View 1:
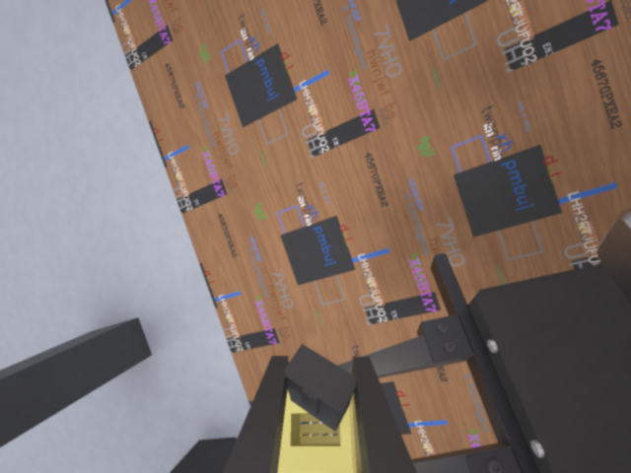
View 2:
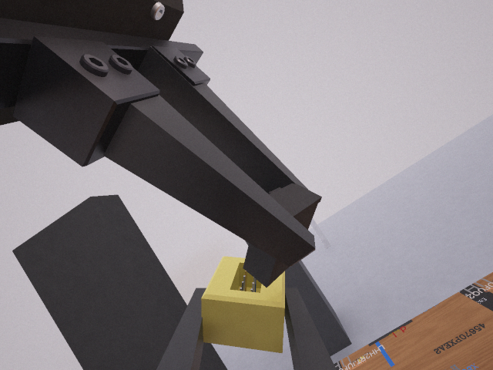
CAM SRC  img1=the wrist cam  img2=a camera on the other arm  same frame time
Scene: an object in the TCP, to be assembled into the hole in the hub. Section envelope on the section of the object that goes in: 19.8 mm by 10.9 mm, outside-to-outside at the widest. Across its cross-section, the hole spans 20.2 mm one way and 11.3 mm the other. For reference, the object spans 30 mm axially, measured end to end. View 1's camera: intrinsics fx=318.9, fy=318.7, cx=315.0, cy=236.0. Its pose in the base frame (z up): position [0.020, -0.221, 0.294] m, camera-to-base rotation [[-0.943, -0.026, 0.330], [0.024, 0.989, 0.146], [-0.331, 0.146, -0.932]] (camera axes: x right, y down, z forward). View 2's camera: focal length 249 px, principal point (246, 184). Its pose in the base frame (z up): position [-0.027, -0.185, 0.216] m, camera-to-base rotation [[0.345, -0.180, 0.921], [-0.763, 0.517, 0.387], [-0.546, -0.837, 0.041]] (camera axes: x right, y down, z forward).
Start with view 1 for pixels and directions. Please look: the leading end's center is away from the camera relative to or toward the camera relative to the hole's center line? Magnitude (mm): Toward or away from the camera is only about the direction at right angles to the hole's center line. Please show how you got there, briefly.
View 1: leading end at (320, 402), hole at (314, 429)
View 2: leading end at (270, 264), hole at (248, 276)
Let g be the gap along the axis, d the offset away from view 1's camera, and s the offset downward in view 1
s ≈ -9.0 mm
In view 1 it looks -2.9 mm out along the axis: 0.28 g + 0.95 d + 0.1 s = -2.9
In view 2 it looks 4.3 mm out along the axis: 0.85 g + 0.52 d + 0.08 s = 4.3
Solving: g = 8.8 mm, d = -4.7 mm
So: toward, 4.7 mm
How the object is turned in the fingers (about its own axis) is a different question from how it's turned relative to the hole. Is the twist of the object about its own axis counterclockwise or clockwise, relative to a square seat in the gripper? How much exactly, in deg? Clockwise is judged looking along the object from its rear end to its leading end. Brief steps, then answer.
Across its leading end, its midline runs from (298, 387) to (343, 417)
Square in the fingers, that would run from (294, 402) to (346, 402)
So it's rolled about 31° clockwise
So: clockwise, 31°
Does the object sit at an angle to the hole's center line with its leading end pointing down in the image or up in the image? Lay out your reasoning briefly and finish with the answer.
Leading end at (320, 402)
20 mm back along its center line: (320, 385)
If it were straight, that would be at (303, 400)
The difference has a component of 14.3 px up in the image
At about 3.37 px/mm, that's 14.3 / 3.37 = 4.2 mm
Its rear end leans asin(4.2 / 20) = 12° that way, so its leading end points down in the image
So: down
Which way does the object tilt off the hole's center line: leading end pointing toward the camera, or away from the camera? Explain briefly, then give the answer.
Leading end at (320, 402)
20 mm back along its center line: (320, 385)
If it were straight, that would be at (303, 400)
The difference has a component of 15.2 px toward the camera
At about 2.9 px/mm, that's 15.2 / 2.9 = 5.2 mm
Its rear end leans asin(5.2 / 20) = 15° that way, so its leading end points away from the camera
So: away
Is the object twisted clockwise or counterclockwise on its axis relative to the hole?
clockwise
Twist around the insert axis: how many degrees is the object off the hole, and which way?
31°, clockwise
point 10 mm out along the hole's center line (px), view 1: (307, 430)
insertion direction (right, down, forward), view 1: [0.28, 0.47, 0.84]
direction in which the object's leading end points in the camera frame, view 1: [0.01, 0.66, 0.75]
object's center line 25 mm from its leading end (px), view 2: (287, 210)
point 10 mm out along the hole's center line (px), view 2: (249, 253)
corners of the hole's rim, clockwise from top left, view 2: (239, 262), (264, 264), (260, 292), (229, 289)
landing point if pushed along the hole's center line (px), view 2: (269, 285)
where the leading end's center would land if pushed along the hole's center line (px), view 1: (326, 403)
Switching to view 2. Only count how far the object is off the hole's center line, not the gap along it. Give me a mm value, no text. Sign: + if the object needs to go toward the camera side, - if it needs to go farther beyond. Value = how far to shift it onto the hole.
-5.5
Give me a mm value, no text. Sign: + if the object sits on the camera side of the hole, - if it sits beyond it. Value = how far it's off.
5.5
